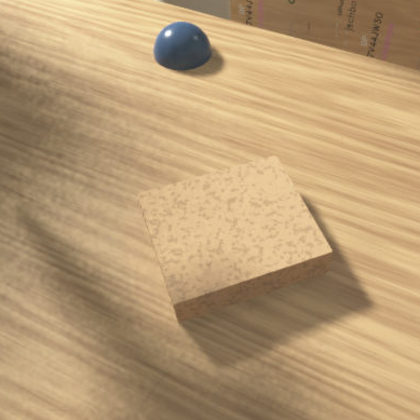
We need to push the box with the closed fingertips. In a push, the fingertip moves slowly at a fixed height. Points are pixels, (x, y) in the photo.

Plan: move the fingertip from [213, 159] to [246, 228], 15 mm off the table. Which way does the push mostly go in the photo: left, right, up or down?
down

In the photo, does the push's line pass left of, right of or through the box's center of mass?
Right of it

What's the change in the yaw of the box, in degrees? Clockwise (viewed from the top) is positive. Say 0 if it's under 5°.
13
